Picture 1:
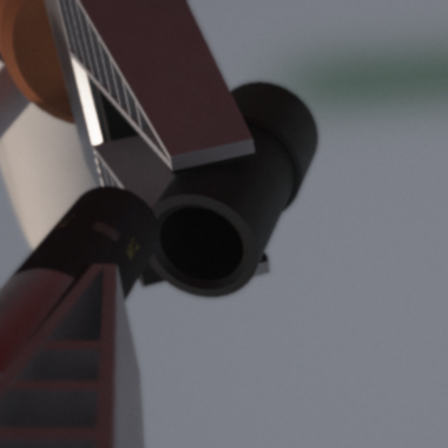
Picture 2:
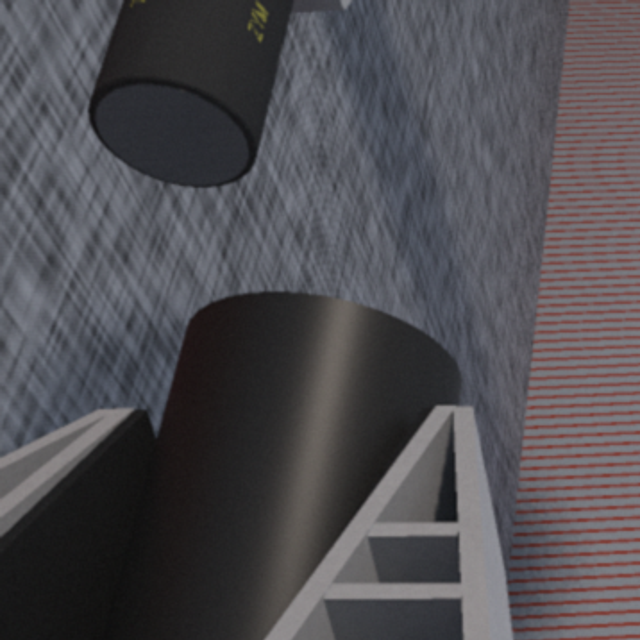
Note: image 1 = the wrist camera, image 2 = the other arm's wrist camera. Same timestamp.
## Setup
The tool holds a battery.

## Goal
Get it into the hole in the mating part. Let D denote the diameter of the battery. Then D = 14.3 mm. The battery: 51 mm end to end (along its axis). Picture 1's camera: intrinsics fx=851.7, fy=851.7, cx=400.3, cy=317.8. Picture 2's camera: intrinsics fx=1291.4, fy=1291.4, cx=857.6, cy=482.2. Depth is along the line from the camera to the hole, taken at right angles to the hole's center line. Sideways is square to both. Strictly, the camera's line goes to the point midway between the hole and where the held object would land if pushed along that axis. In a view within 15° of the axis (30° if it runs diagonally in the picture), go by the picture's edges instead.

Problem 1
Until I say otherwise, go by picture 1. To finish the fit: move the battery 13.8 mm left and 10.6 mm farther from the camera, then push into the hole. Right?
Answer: No. That move goes the wrong way. Tilt the battery's tail end 6° farther from the camera, pivoting on its tip. Shift the battery 13.8 mm right and 10.6 mm farther from the camera. Then guide it straight in.
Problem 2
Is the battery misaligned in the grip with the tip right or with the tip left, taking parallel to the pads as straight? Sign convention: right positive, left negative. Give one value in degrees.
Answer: 0
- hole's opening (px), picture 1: [199, 248]
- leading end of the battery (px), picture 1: [116, 226]
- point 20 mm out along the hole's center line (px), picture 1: [166, 306]
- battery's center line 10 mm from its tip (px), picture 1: [96, 254]
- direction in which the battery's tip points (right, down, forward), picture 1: [0.02, -0.52, 0.85]
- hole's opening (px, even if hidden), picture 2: [328, 363]
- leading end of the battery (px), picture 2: [173, 137]
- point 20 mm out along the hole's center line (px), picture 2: [365, 183]
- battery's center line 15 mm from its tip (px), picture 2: [204, 27]
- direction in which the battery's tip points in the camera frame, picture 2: [0.06, 0.86, -0.50]
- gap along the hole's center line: 22.0 mm
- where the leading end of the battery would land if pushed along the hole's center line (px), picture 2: [114, 338]
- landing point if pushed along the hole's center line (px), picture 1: [161, 167]
